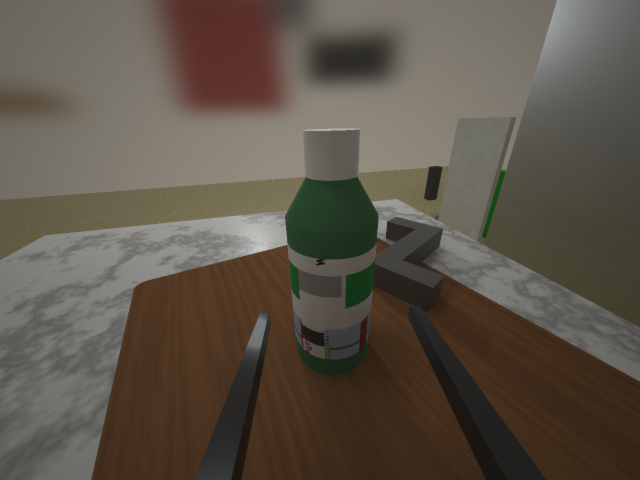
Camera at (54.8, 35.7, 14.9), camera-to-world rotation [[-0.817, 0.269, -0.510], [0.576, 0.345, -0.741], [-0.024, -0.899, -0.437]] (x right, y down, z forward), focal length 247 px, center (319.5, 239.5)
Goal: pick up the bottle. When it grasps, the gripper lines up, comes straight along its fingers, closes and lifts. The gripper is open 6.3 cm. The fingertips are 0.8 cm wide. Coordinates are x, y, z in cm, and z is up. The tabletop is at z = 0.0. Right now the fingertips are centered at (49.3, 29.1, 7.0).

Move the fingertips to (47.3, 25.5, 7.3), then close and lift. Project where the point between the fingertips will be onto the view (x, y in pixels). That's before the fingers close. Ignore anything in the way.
(326, 261)

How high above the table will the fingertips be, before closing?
7.3 cm

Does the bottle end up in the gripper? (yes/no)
yes

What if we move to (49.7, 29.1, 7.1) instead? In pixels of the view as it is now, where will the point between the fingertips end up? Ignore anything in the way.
(332, 315)

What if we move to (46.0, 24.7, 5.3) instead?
(335, 275)

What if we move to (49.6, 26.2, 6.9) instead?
(301, 286)

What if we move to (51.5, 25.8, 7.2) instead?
(263, 291)
